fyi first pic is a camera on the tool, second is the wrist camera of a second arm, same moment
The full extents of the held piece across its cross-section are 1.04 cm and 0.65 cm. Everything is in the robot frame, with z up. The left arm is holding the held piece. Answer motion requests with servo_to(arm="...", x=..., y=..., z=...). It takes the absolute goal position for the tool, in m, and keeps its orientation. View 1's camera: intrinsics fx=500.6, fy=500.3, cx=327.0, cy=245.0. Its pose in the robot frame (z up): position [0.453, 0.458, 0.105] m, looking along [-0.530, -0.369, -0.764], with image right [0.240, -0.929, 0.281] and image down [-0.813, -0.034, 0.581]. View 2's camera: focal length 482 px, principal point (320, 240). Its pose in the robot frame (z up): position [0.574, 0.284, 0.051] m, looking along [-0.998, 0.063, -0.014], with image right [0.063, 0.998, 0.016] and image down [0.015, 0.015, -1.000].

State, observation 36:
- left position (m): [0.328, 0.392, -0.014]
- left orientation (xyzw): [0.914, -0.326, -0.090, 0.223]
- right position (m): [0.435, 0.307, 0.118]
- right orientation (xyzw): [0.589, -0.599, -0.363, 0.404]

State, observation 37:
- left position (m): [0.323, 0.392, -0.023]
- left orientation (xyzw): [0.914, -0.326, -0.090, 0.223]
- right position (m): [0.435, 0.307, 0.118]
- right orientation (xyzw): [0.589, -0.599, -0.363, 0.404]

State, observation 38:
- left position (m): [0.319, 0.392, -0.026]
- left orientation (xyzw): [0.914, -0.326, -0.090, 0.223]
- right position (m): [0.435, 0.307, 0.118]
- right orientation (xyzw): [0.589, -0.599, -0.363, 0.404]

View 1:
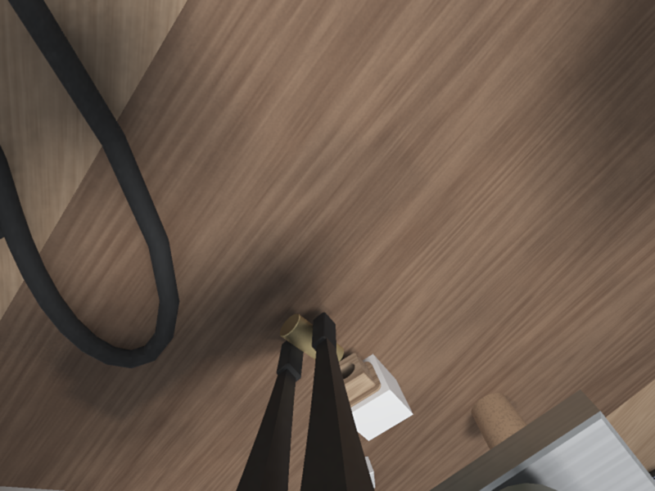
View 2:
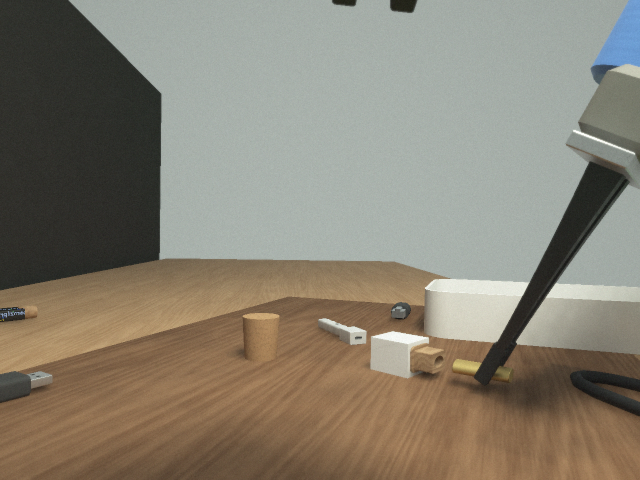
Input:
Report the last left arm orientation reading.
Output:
[0.914, -0.326, -0.090, 0.223]
